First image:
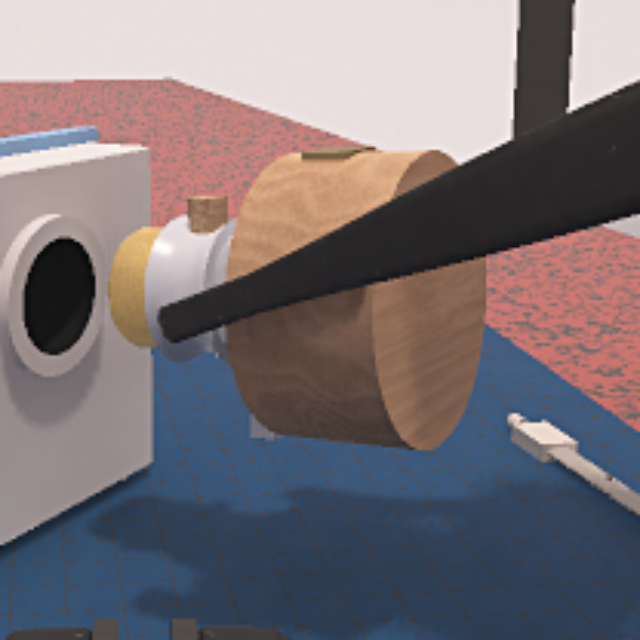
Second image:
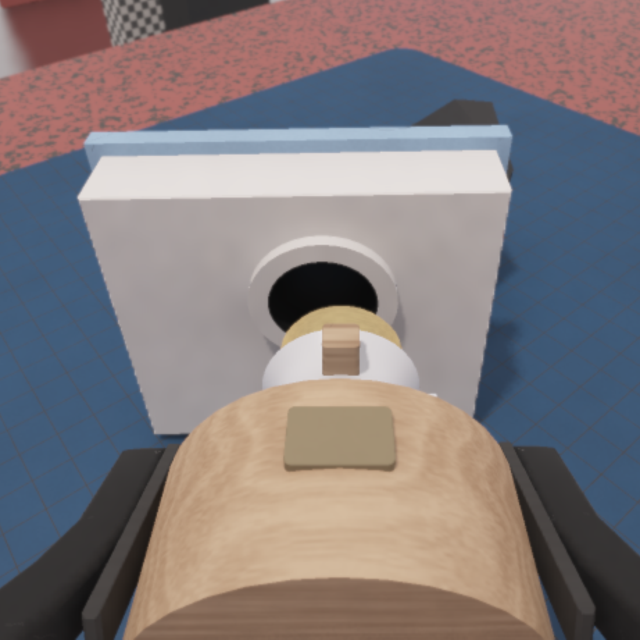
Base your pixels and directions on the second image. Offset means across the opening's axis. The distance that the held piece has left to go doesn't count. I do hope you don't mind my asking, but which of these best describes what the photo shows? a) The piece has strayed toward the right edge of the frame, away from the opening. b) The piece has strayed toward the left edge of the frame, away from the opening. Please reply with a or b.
a

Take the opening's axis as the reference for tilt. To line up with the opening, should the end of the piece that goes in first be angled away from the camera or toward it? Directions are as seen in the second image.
toward

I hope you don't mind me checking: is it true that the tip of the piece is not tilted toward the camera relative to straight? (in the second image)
Yes

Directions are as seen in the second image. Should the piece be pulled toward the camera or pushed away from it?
pushed

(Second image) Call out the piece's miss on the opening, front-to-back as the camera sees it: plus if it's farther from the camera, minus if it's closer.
-3.0 mm

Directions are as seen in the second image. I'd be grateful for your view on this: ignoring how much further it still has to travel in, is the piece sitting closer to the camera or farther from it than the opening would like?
closer
